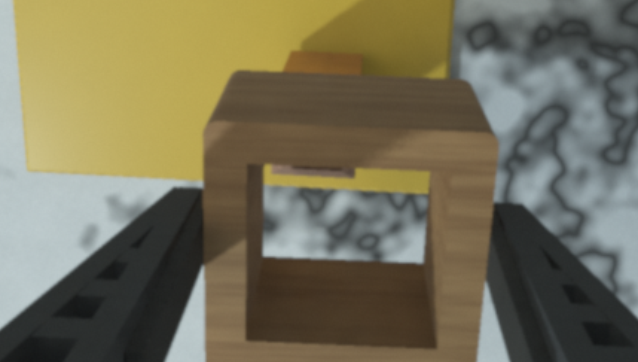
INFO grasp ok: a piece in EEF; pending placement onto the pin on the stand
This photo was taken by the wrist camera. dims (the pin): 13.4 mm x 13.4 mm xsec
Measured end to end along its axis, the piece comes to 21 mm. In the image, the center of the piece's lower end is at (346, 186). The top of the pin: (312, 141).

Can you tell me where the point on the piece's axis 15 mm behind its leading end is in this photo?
(345, 236)
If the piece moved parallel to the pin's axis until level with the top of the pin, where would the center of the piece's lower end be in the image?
(348, 162)
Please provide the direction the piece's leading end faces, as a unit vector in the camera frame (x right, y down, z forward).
[0.01, -0.28, 0.96]
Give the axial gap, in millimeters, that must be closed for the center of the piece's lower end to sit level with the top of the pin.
8.5 mm
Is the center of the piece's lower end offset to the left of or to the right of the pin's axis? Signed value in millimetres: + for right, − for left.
6.1
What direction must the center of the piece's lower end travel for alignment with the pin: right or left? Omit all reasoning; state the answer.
Left
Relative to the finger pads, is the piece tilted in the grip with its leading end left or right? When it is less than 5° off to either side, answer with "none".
none
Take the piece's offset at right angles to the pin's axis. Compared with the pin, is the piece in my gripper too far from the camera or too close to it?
It's too far from the camera.
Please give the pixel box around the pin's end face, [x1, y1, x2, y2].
[282, 111, 344, 171]
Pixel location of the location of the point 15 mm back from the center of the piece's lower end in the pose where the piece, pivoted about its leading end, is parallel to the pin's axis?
(340, 236)
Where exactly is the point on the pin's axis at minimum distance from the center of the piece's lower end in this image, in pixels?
(307, 163)
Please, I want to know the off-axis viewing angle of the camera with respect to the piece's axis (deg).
25
